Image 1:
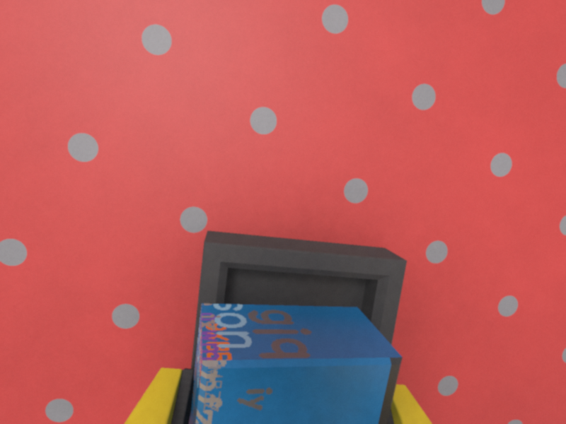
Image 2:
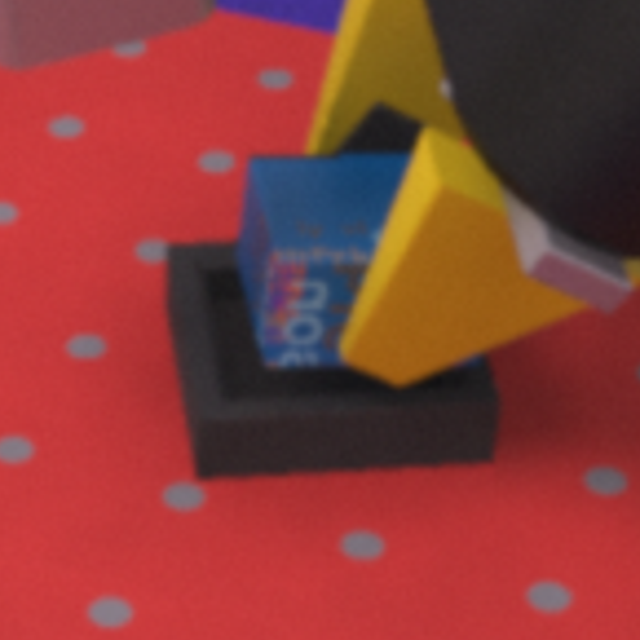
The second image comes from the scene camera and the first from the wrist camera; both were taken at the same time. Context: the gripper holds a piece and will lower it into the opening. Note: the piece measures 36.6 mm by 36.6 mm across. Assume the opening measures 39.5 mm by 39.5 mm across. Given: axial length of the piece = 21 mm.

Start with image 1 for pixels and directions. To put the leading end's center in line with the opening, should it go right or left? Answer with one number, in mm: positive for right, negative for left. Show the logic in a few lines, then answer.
Leading end at (272, 374), opening at (296, 350)
Gap along the axis ≈ 6.0 mm
Pushed straight in, it lands at (269, 360)
Its miss has a component of 28.8 px left
Scale that way ≈ 3.92 px/mm
Offset = 28.8 / 3.92 = 7.3 mm
So: 7.3

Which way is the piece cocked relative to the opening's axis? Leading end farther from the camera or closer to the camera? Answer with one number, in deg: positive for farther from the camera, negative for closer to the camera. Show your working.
If it were straight, the piece would be seen about 34° from end-on
It's seen about 39° from end-on
Its rear end leans 39 - 34 = 5° farther from the camera, so its leading end points closer to the camera
So: -5

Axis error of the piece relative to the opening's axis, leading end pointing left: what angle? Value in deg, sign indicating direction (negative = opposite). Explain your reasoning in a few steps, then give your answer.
Leading end at (272, 374)
10 mm back along its center line: (281, 405)
If it were straight, that would be at (277, 402)
The difference has a component of 2.9 px right
At about 4.78 px/mm, that's 2.9 / 4.78 = 0.6 mm
Its rear end leans asin(0.6 / 10) = 3° that way, so its leading end points left
So: 3

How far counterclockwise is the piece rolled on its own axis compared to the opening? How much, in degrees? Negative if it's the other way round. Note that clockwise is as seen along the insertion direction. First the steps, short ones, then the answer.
Across its leading end, its midline runs from (197, 376) to (339, 372)
Matched to the opening, that would run from (197, 376) to (339, 372)
So it's rolled about 0°
So: 0

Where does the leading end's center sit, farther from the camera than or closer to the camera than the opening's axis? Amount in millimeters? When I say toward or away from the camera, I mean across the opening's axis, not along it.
0.4 mm farther

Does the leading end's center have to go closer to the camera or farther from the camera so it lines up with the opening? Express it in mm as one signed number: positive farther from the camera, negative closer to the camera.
-0.4
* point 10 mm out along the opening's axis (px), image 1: (304, 373)
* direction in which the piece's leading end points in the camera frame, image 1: [-0.23, -0.22, 0.95]
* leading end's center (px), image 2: (353, 312)
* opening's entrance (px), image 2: (328, 318)
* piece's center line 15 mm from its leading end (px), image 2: (364, 236)
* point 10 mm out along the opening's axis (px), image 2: (332, 272)
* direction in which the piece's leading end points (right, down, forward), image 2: [-0.01, 0.76, 0.66]
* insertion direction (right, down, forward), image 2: [0.05, 0.69, 0.72]
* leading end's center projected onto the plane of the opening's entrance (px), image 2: (351, 340)
